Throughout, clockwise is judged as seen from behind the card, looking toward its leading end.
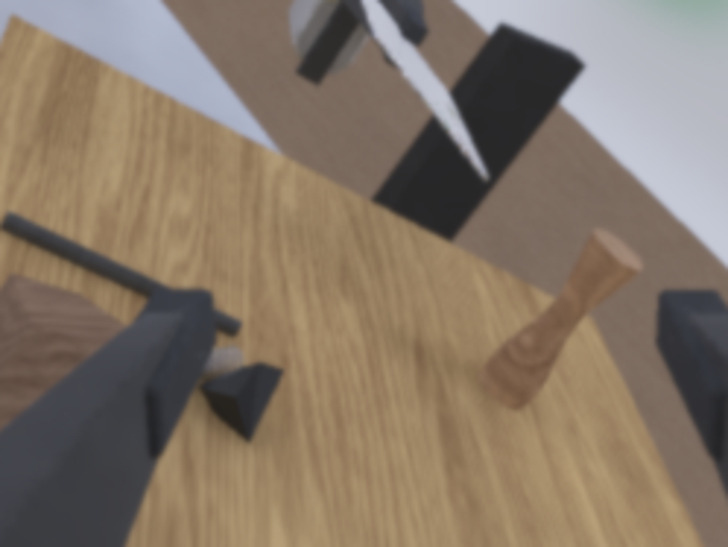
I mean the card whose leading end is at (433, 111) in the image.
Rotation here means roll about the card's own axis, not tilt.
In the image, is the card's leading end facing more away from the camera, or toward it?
toward
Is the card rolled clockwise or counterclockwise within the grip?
counterclockwise
